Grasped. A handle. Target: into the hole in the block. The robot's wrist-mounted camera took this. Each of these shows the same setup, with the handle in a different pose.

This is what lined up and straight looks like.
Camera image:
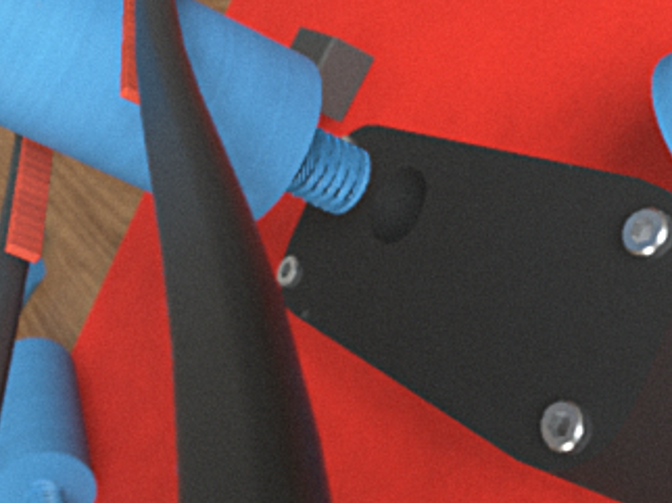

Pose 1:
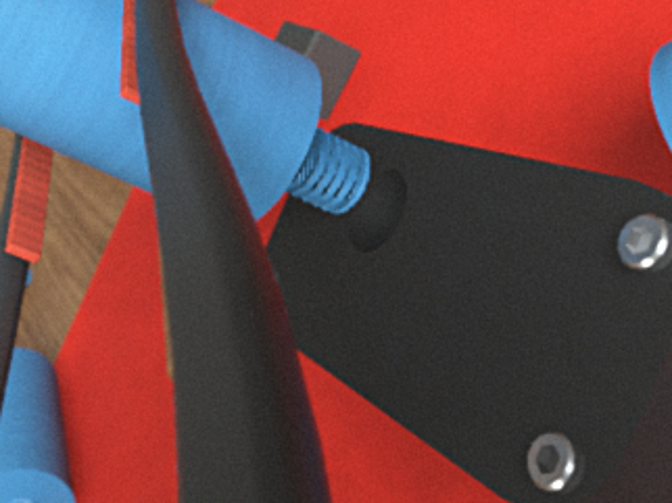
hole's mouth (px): (376, 210)
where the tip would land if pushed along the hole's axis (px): (349, 182)

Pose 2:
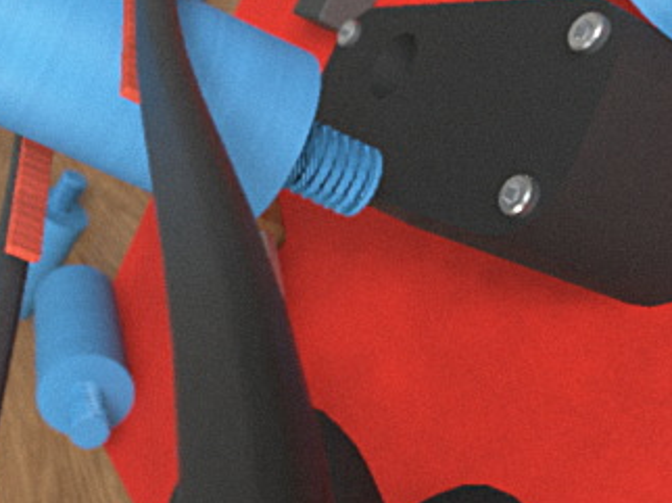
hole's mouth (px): (392, 65)
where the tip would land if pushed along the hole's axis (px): (417, 209)

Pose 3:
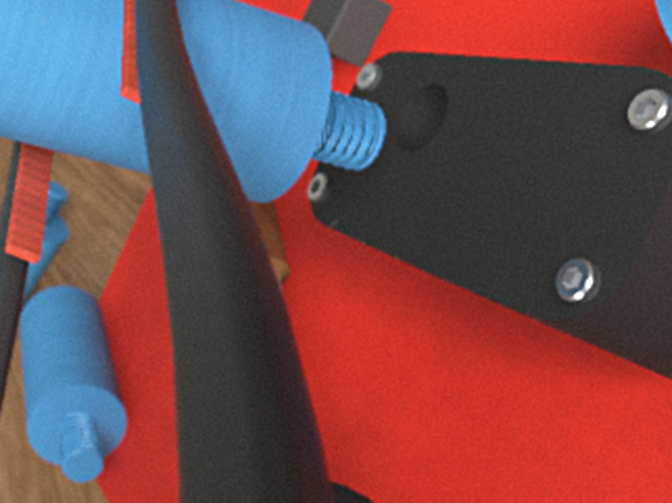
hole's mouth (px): (421, 117)
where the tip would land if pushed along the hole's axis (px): (438, 173)

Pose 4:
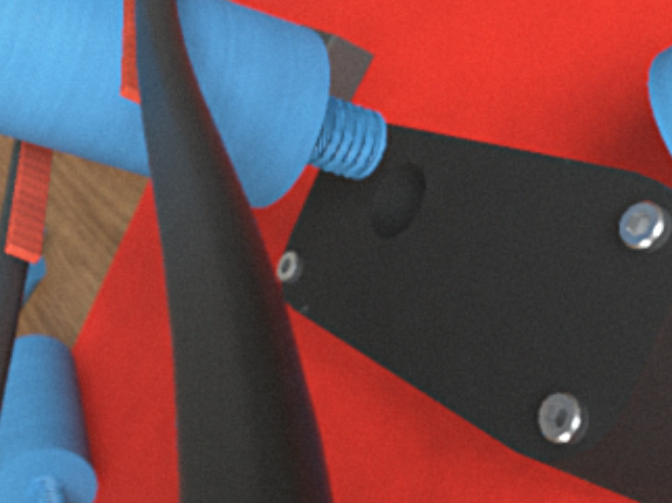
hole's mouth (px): (396, 200)
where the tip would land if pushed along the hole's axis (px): (414, 169)

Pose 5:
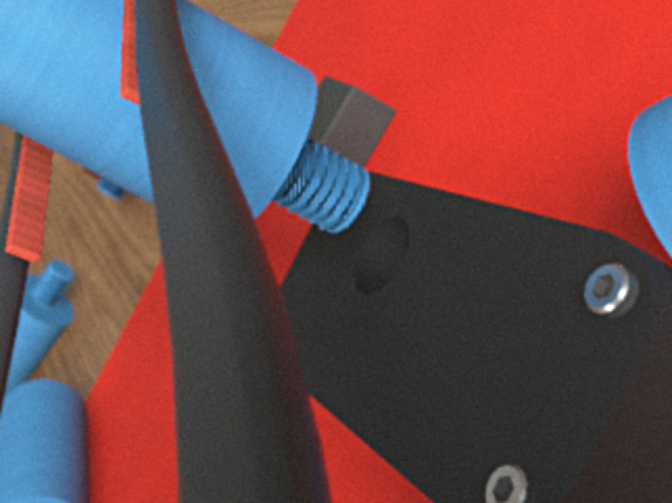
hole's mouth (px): (381, 254)
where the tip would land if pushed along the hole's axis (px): (393, 226)

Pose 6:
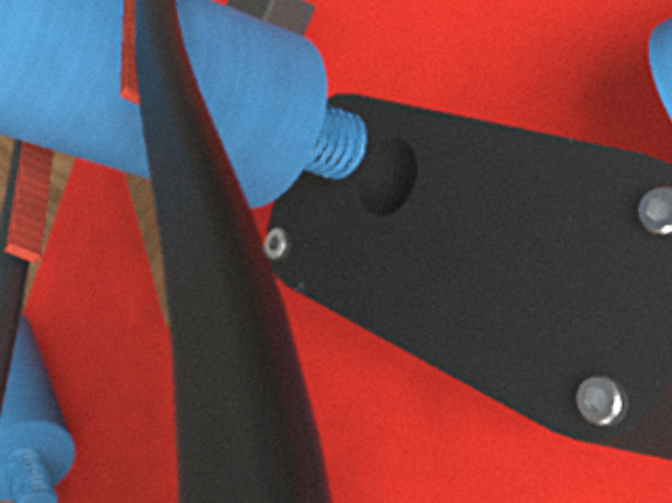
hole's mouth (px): (387, 176)
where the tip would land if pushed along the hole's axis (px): (374, 157)

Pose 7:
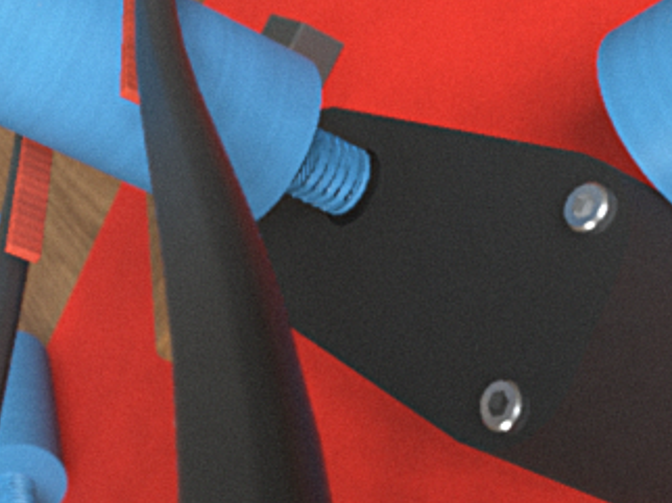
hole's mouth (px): (352, 187)
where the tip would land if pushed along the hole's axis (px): (352, 184)
